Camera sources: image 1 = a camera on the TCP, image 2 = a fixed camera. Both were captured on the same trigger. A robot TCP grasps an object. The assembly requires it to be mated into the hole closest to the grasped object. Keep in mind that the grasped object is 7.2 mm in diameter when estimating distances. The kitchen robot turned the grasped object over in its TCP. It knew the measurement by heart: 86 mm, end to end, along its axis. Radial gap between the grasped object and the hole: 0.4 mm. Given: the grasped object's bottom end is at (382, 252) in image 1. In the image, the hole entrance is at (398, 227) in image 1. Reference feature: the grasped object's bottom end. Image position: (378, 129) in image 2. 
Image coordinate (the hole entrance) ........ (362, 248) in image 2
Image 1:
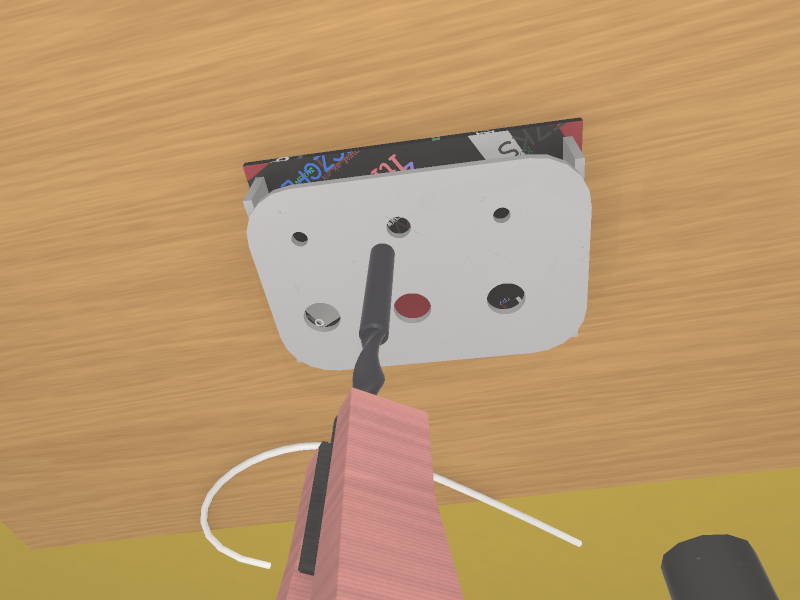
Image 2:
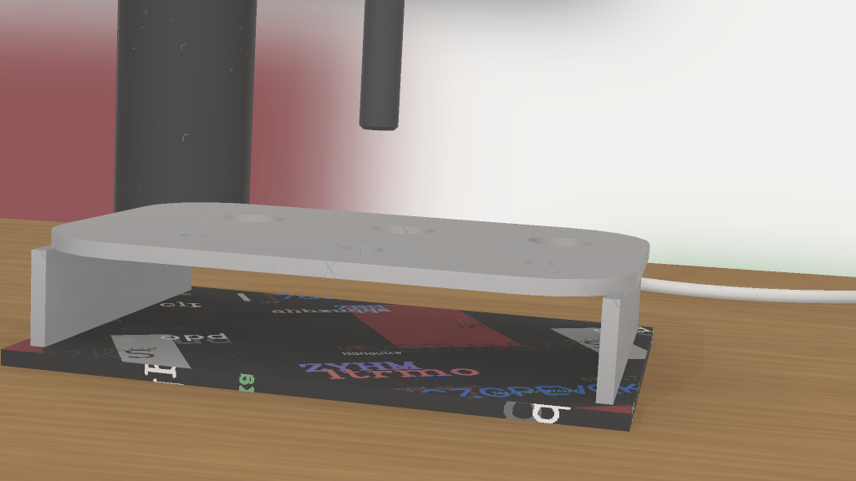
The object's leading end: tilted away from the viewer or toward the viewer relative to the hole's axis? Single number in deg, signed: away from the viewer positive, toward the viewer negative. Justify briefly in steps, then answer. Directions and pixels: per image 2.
If it were straight, the object would be seen about 87° from end-on
It's seen about 87° from end-on
Its tail end leans 87 - 87 = 0°
Final answer: 0
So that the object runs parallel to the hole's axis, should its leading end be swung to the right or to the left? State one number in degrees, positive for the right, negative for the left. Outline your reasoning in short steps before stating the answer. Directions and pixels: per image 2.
Leading end at (378, 129)
20 mm back along its center line: (383, 19)
If it were straight, that would be at (383, 19)
The difference has a component of 0.4 px to the right
At about 5.51 px/mm, that's 0.4 / 5.51 = 0.1 mm
Its tail end leans asin(0.1 / 20) = 0° that way
Final answer: 0
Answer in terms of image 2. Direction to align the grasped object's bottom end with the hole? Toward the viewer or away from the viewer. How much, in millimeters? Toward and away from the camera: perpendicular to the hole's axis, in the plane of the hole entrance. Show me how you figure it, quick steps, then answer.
Image 2: leading end at (378, 129), hole at (362, 248)
Image 1: leading end at (382, 252), hole at (398, 227)
Let g be the gap along the axis, d the offset away from image 2's camera, and s the offset to the right in image 2
s ≈ 2.0 mm
In image 2 it looks 22.0 mm out along the axis: 0.99 g + 0.14 d = 22.0
In image 1 it looks 7.6 mm out along the axis: 0.49 g + 0.78 d + 0.39 s = 7.6
Solving: g = 23.0 mm, d = -5.7 mm
Final answer: Away, 5.7 mm
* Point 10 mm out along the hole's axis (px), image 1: (397, 243)
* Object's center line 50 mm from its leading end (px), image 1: (369, 368)
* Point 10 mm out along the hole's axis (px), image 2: (364, 196)
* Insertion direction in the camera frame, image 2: [-0.05, 0.99, 0.13]
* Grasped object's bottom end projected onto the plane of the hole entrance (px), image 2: (372, 253)
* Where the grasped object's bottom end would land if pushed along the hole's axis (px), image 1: (386, 215)
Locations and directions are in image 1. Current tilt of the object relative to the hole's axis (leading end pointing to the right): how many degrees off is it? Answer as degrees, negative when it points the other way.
0
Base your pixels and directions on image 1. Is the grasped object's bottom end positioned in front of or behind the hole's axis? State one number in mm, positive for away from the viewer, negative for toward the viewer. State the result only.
-4.0
